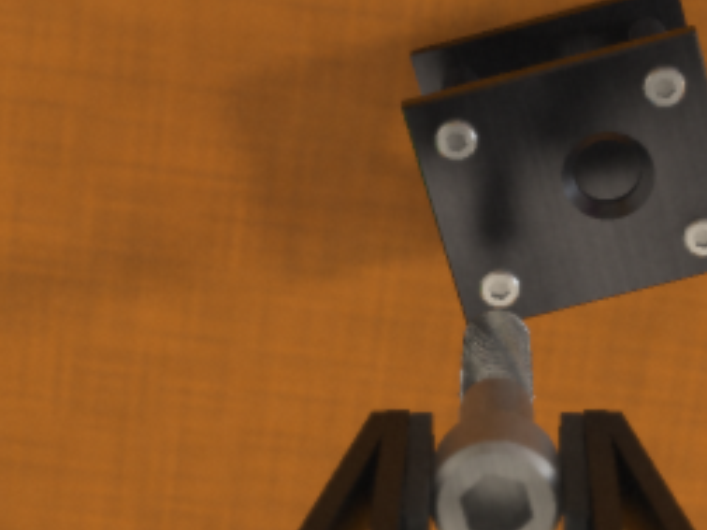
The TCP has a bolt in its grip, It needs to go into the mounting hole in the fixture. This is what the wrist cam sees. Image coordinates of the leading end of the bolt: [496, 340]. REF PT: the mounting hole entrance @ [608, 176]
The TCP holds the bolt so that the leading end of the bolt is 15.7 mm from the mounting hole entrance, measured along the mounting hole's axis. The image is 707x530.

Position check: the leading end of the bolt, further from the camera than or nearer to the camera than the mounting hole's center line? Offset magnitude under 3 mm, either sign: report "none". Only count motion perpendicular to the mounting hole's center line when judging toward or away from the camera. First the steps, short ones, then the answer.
Tip at [496, 340], mounting hole at [608, 176]
Gap along the axis ≈ 15.7 mm
Pushed straight in, it lands at [496, 281]
Its miss has a component of 96.1 px further from the camera
Scale that way ≈ 7.52 px/mm
Offset = 96.1 / 7.52 = 12.8 mm
Answer: further
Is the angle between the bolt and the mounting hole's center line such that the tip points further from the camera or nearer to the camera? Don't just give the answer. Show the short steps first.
Tip at [496, 340]
30 mm back along its center line: [496, 467]
If it were straight, that would be at [496, 484]
The difference has a component of 17.1 px nearer to the camera
At about 9.28 px/mm, that's 17.1 / 9.28 = 1.8 mm
Its rear end leans asin(1.8 / 30) = 3° that way, so its tip points further from the camera
Answer: further
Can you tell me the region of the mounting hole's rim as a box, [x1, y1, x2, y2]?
[574, 144, 642, 207]
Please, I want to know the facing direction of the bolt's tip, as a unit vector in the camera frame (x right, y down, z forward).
[0.00, -0.17, 0.99]
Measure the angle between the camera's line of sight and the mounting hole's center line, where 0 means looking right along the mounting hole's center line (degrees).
22
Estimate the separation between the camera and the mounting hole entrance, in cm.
19.6 cm
